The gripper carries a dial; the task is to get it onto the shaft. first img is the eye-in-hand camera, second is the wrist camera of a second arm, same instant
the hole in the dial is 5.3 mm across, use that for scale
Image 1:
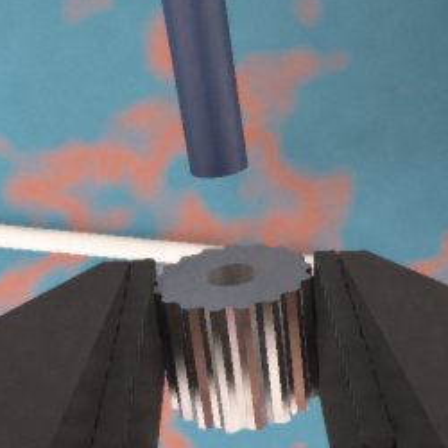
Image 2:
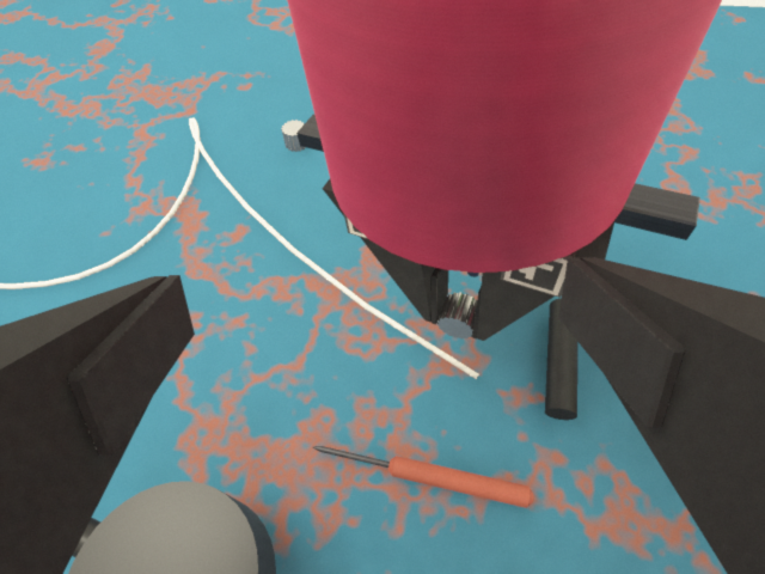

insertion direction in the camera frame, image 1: [-0.13, -0.89, -0.43]
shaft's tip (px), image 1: [219, 168]
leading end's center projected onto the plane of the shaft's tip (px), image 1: [212, 150]
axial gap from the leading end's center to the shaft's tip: 12.6 mm
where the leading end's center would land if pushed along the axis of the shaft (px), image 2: [470, 281]

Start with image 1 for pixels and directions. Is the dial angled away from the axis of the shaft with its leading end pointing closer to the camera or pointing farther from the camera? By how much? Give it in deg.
0°

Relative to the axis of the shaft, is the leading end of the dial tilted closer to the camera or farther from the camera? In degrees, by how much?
0°
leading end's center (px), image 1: [231, 274]
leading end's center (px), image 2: [463, 303]
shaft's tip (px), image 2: [472, 273]
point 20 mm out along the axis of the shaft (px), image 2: [461, 310]

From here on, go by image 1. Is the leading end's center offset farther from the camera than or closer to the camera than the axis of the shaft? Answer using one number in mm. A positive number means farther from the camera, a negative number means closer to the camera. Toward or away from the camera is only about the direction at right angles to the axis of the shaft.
5.9

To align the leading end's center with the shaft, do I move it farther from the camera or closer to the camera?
closer
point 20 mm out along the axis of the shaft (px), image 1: [249, 368]
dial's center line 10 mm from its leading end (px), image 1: [242, 362]
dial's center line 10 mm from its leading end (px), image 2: [457, 322]

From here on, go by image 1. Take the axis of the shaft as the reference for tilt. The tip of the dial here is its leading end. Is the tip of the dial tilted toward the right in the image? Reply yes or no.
yes

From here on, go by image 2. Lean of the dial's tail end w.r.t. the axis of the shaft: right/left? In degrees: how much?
left, 2°

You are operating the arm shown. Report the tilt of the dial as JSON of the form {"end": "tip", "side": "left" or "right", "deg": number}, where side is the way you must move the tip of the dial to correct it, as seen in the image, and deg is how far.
{"end": "tip", "side": "left", "deg": 2}
